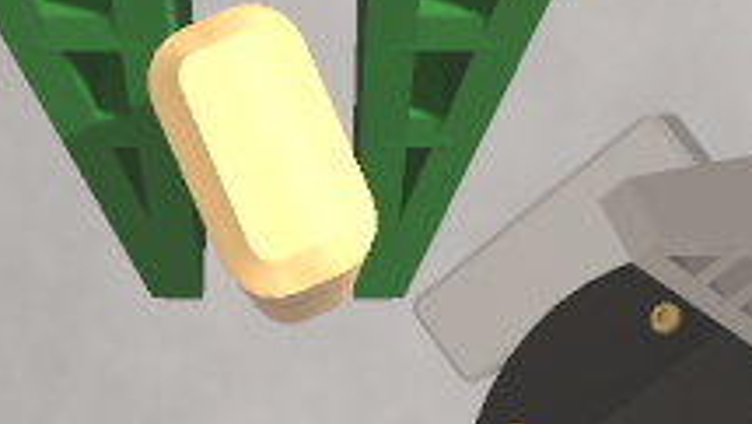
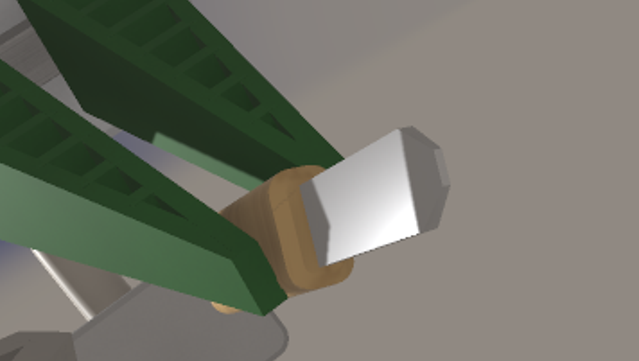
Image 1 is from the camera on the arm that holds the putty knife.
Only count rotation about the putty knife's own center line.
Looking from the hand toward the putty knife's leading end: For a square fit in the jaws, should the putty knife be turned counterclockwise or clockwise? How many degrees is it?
23.5° clockwise
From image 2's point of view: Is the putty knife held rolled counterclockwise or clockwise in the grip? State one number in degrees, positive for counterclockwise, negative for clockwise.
-23.5
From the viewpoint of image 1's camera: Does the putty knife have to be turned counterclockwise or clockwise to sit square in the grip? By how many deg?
23.5° clockwise
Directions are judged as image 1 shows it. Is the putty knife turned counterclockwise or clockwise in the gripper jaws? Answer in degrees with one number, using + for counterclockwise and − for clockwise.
+23.5
